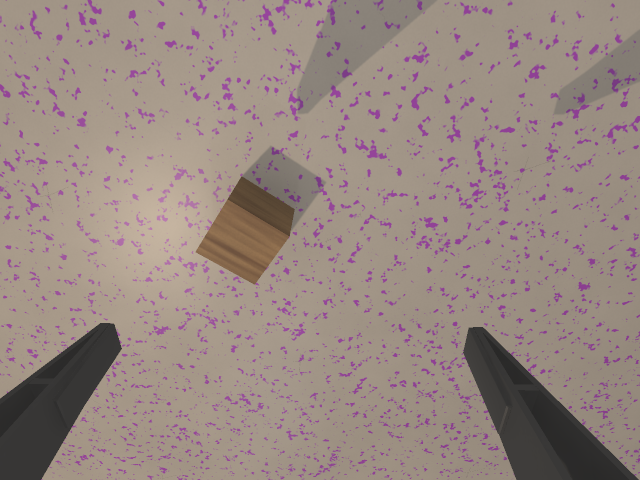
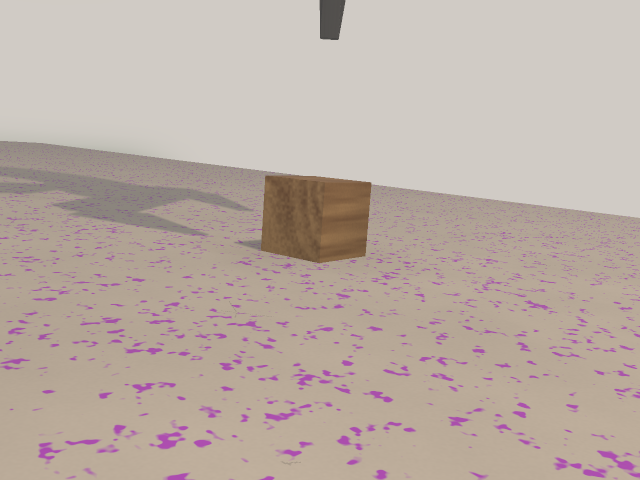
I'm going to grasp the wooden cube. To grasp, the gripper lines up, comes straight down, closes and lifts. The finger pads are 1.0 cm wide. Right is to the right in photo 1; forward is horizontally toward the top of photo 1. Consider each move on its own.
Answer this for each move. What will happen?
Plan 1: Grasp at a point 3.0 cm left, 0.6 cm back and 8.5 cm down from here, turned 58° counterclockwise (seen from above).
It's held firmly, and lifts cleanly.
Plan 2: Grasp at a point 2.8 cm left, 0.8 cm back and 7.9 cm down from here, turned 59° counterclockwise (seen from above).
It's held firmly, and lifts cleanly.
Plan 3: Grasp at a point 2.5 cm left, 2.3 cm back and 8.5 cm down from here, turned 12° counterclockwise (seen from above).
It slips out as the fingers close.
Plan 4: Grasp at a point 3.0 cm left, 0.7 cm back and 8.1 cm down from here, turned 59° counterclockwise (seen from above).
It's held firmly, and lifts cleanly.
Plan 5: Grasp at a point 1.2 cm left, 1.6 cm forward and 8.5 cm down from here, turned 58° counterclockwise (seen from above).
It's held firmly, and lifts cleanly.
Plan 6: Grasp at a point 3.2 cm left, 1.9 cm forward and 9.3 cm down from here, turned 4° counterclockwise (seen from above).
It slips out as the fingers close.
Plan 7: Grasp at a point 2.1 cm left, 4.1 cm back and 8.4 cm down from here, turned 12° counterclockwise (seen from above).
The fingers miss it, and close on air.
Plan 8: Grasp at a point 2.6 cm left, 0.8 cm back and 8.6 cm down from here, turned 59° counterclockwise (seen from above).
It's held firmly, and lifts cleanly.
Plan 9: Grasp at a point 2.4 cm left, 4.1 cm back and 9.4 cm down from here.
The fingers miss it, and close on air.
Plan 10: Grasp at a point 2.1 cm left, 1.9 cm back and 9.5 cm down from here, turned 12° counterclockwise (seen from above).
It slips out as the fingers close.
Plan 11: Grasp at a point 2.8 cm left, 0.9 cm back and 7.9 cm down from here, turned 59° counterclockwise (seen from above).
It's held firmly, and lifts cleanly.
